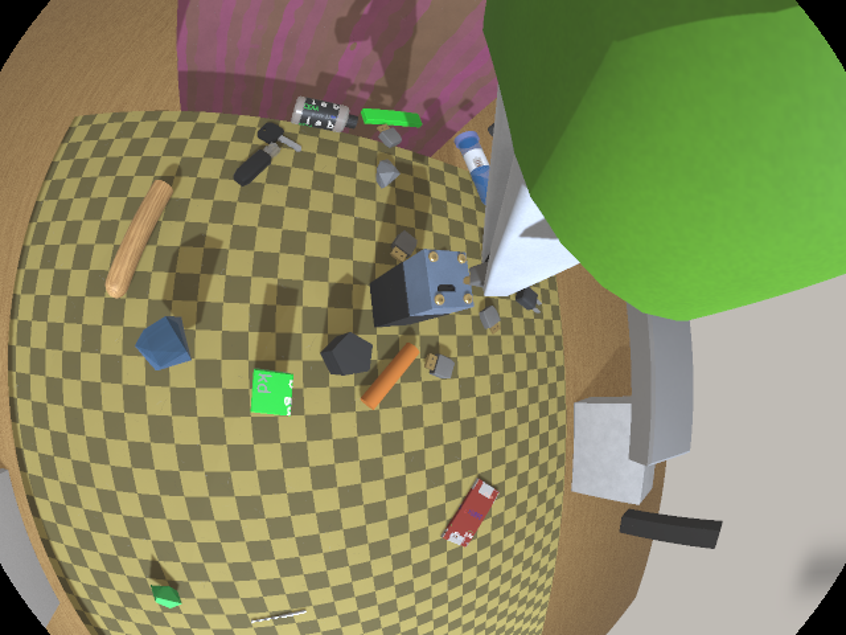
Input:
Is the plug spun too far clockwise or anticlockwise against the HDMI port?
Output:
clockwise
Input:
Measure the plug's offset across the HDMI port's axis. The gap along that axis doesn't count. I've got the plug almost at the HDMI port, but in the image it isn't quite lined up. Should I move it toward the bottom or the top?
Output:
top
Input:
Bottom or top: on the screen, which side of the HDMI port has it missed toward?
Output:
bottom
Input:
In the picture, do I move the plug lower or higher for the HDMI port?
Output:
Move it higher in the picture.
